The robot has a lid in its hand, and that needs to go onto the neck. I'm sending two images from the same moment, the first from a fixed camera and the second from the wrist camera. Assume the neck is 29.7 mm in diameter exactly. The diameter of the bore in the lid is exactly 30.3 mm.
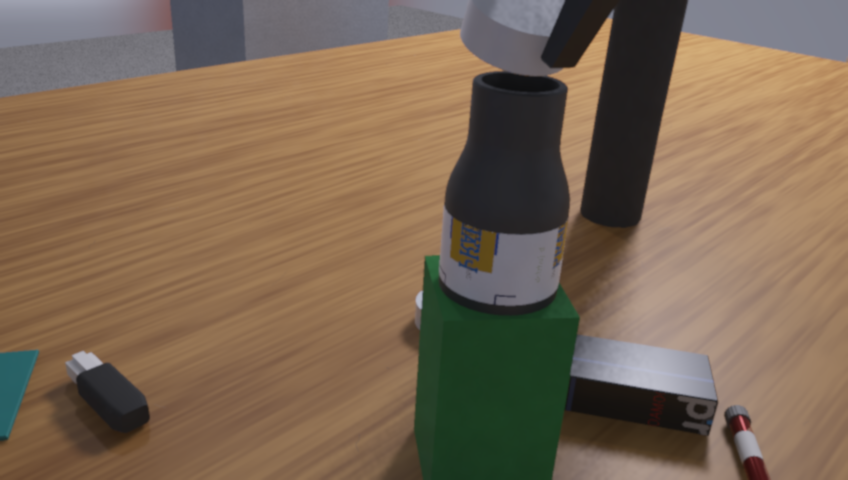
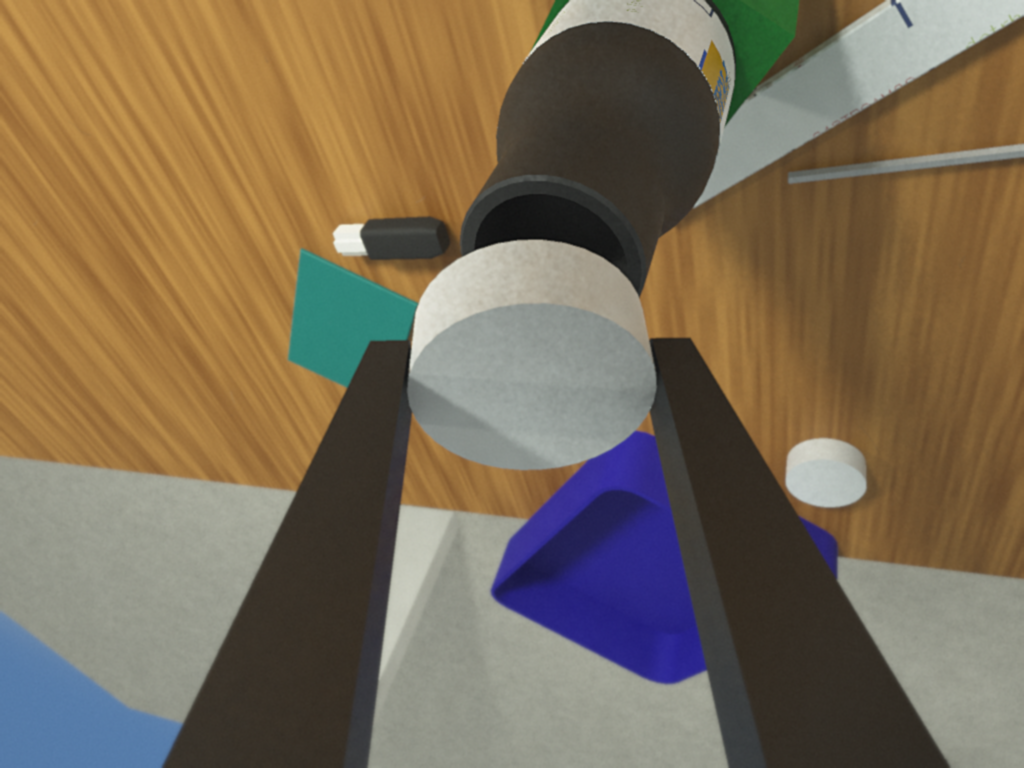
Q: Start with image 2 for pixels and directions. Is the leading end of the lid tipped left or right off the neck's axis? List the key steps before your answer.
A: Leading end at (528, 332)
10 mm back along its center line: (531, 381)
If it were straight, that would be at (508, 378)
The difference has a component of 22.1 px right
At about 7.22 px/mm, that's 22.1 / 7.22 = 3.1 mm
Its tail end leans asin(3.1 / 10) = 18° that way, so its leading end points left
So: Left
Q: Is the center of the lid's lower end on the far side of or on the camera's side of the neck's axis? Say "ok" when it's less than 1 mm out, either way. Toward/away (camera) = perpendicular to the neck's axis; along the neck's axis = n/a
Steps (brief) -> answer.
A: Image 2: leading end at (528, 332), neck at (549, 264)
Image 1: leading end at (513, 46), neck at (520, 81)
Let g be the gap along the axis, d the offset away from image 2's camera, and s the offset to the right in image 2
s ≈ 1.4 mm
In image 2 it looks 10.2 mm out along the axis: 0.63 g + 0.78 d - 0.01 s = 10.2
In image 1 it looks 10.2 mm out along the axis: 0.97 g - 0.09 d - 0.22 s = 10.2
Solving: g = 11.2 mm, d = 4.0 mm
So: Far side
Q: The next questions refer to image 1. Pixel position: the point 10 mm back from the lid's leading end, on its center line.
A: (523, 15)
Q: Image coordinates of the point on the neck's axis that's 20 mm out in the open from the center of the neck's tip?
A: (527, 15)
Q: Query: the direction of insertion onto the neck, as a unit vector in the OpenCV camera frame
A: [-0.06, 0.90, 0.44]
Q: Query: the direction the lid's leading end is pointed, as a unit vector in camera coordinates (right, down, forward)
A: [-0.21, 0.72, 0.66]
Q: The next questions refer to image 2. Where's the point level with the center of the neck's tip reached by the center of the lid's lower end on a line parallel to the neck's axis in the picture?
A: (549, 286)
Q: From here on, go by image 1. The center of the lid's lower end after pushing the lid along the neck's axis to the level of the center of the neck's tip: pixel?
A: (510, 83)
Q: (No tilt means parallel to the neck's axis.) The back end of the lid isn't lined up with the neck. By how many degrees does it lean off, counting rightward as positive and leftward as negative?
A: +11°
